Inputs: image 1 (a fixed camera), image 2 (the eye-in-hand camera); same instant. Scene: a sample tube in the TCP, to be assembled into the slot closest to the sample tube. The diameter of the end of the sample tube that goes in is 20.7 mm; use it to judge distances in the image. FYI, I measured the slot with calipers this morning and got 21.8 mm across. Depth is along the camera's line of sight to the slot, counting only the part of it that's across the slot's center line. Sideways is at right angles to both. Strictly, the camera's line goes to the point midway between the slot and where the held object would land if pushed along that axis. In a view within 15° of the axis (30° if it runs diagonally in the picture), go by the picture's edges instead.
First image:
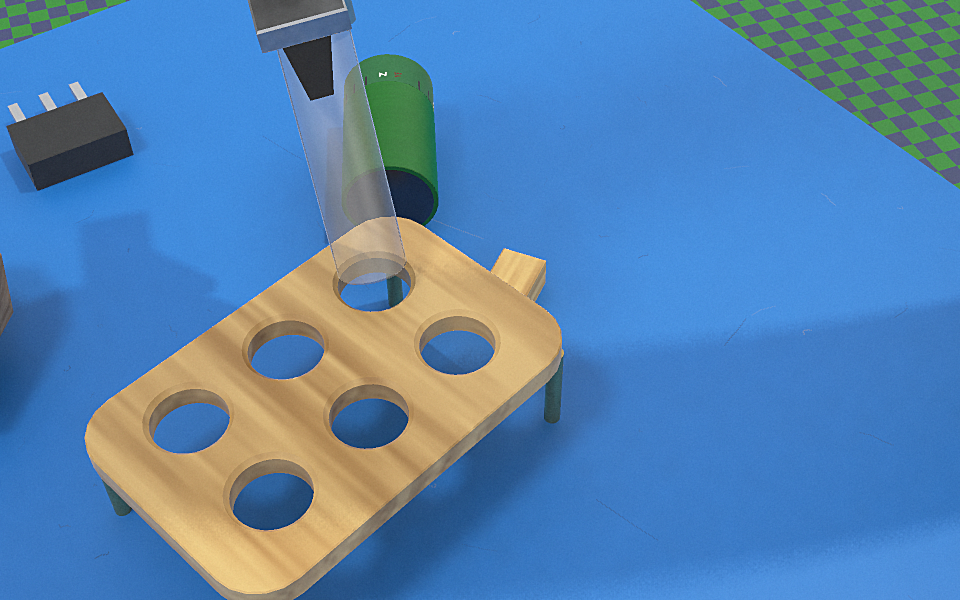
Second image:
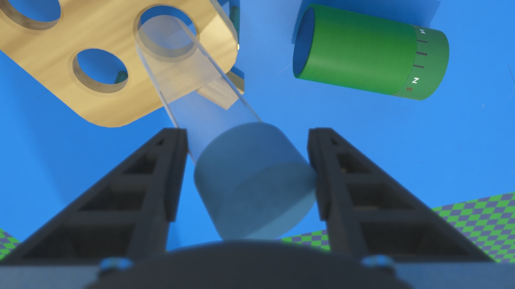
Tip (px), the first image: (373, 270)
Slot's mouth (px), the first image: (374, 281)
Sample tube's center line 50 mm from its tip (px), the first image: (331, 108)
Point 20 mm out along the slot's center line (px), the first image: (368, 233)
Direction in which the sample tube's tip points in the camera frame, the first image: [0.19, 0.88, 0.43]
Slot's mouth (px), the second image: (166, 34)
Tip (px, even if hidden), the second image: (163, 41)
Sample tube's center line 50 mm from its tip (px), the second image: (210, 115)
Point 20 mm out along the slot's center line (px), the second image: (158, 65)
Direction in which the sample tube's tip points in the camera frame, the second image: [-0.43, -0.59, 0.69]
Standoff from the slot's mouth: 4.9 mm
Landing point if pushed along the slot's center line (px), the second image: (165, 34)
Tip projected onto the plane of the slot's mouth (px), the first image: (374, 282)
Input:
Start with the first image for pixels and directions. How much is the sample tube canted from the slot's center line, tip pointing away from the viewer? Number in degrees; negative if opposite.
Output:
-24
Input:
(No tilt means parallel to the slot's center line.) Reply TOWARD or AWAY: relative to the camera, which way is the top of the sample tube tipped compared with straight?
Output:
AWAY
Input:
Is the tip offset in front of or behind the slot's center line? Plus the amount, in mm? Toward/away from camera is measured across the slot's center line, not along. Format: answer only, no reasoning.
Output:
In front, 0.5 mm
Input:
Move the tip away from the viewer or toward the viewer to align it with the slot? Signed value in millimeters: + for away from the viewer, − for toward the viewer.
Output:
0.5
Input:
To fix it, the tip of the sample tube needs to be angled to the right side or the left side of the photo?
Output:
It needs to be angled to the left side.
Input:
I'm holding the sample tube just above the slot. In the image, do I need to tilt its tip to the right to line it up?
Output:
No
